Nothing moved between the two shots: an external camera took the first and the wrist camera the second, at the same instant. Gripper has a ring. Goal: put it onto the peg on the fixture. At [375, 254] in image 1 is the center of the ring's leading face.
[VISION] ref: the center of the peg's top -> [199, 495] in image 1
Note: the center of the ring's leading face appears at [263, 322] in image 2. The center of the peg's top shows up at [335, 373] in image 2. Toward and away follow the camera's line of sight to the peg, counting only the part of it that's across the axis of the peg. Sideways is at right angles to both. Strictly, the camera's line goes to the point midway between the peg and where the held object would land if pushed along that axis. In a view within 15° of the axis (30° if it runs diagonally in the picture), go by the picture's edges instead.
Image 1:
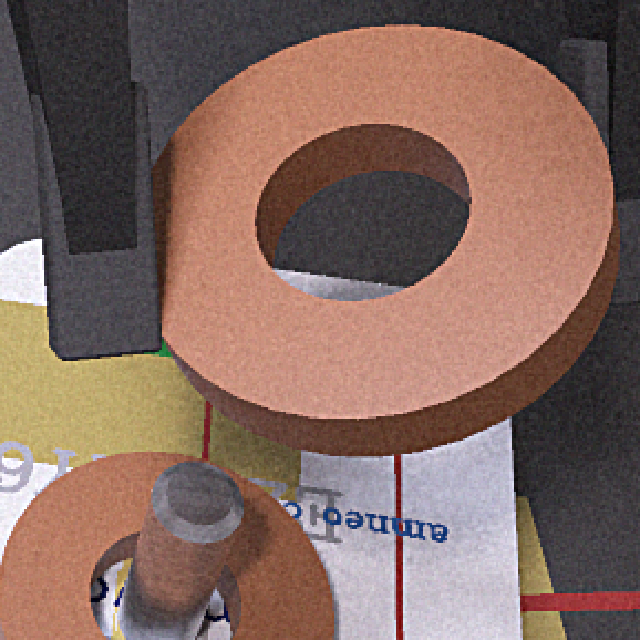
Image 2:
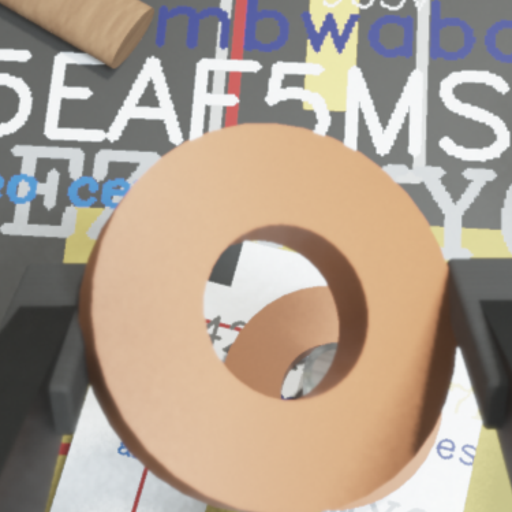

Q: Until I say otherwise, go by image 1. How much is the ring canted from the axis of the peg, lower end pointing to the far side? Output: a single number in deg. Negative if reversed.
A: 11
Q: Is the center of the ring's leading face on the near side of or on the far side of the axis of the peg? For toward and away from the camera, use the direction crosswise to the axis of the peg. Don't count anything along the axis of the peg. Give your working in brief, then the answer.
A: Lower end at [375, 254], peg at [199, 495]
Gap along the axis ≈ 50.8 mm
Pushed straight on, it lands at [281, 483]
Its miss has a component of 40.9 px to the far side
Scale that way ≈ 6.6 px/mm
Offset = 40.9 / 6.6 = 6.2 mm
So: far side
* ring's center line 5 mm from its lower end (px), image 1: [367, 229]
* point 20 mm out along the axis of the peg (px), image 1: [226, 416]
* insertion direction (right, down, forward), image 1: [-0.01, 0.59, 0.81]
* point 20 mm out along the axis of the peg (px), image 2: [339, 354]
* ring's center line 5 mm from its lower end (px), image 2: [277, 315]
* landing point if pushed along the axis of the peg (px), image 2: [275, 377]
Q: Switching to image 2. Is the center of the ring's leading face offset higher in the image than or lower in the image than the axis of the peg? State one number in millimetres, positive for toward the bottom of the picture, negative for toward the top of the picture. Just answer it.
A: 0.8
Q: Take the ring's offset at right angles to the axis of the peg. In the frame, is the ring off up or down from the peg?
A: down
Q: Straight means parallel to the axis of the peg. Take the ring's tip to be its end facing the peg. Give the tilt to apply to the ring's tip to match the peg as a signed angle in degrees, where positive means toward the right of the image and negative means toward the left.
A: +24°
